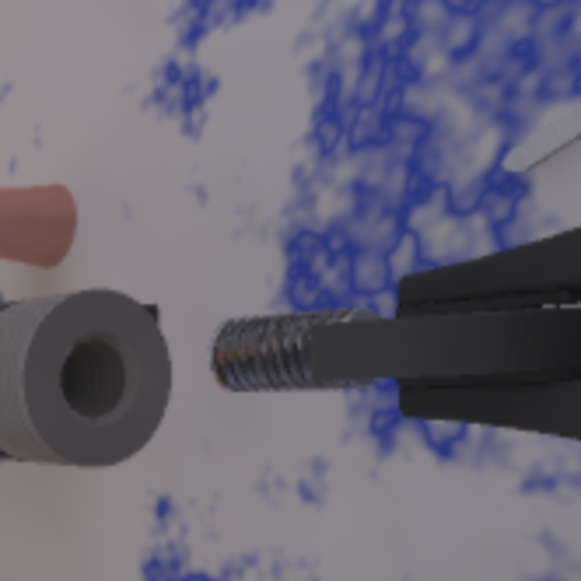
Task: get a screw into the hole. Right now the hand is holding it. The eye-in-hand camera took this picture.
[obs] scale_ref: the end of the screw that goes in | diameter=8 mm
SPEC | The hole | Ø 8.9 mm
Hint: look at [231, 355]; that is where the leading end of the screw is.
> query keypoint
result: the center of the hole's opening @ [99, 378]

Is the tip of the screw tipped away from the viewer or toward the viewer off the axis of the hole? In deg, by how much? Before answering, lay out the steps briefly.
Tip at [231, 355]
30 mm back along its center line: [542, 338]
If it were straight, that would be at [508, 340]
The difference has a component of 37.2 px away from the viewer
At about 8.64 px/mm, that's 37.2 / 8.64 = 4.3 mm
Its rear end leans asin(4.3 / 30) = 8° that way, so its tip points toward the viewer
=> toward, 8 degrees
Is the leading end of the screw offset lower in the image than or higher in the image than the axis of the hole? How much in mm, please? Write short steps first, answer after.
Tip at [231, 355], hole at [99, 378]
Gap along the axis ≈ 11.1 mm
Pushed straight in, it lands at [160, 358]
Its miss has a component of 17.4 px toward the top of the picture
Scale that way ≈ 8.78 px/mm
Offset = 17.4 / 8.78 = 2.0 mm
=> higher, 2.0 mm
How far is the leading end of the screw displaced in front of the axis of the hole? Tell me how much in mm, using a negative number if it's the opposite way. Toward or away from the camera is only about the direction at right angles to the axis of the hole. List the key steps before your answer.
Tip at [231, 355], hole at [99, 378]
Gap along the axis ≈ 11.1 mm
Pushed straight in, it lands at [160, 358]
Its miss has a component of 60.8 px away from the viewer
Scale that way ≈ 7.21 px/mm
Offset = 60.8 / 7.21 = 8.4 mm
=> -8.4
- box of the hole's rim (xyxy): [66, 339, 131, 417]
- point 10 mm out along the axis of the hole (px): [160, 376]
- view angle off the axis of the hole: 37 degrees
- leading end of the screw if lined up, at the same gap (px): [167, 376]
